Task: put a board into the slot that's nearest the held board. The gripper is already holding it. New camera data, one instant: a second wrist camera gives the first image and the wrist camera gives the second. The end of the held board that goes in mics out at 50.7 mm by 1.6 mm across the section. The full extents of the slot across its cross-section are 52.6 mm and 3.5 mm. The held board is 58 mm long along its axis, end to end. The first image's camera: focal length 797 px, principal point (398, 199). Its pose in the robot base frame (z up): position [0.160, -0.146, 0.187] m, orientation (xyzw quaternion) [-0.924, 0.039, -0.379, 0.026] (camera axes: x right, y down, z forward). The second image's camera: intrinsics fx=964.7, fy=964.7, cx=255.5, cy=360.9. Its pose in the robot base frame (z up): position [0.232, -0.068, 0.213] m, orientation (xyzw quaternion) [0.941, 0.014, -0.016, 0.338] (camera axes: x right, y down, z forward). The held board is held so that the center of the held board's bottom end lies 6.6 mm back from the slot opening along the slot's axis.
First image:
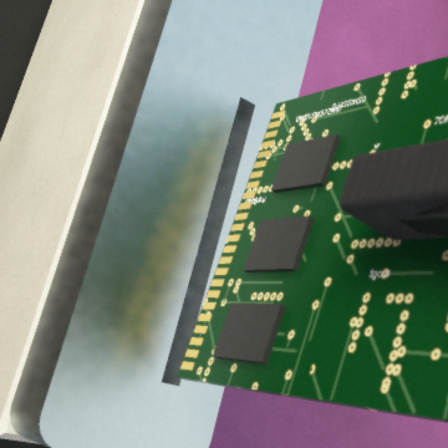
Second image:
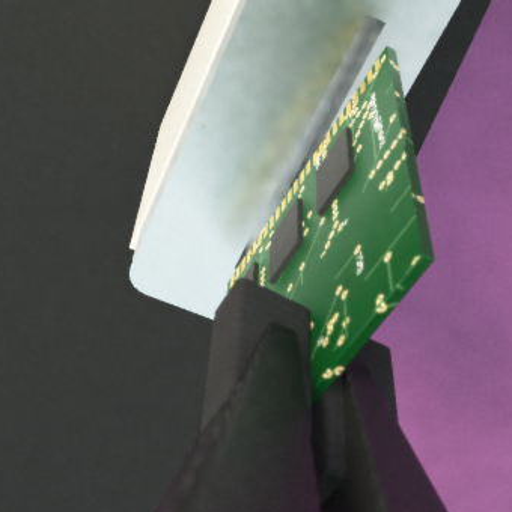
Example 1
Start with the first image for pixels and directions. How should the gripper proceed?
Roll the board 6° anticlockwise, as seen from its back end. Then guide it straight in.
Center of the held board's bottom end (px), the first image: (232, 233)
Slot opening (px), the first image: (211, 234)
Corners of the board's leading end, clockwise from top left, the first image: (274, 106), (281, 110), (185, 376), (177, 373)
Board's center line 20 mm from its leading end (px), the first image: (304, 227)
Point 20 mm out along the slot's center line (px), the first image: (278, 229)
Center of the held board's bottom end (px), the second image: (304, 175)
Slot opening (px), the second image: (303, 156)
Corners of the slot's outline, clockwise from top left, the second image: (366, 13), (385, 23), (250, 274), (234, 268)
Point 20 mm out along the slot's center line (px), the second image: (302, 217)
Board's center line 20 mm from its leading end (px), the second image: (304, 240)
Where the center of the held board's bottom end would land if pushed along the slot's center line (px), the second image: (304, 157)
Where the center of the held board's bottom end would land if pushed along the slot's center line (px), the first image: (212, 235)
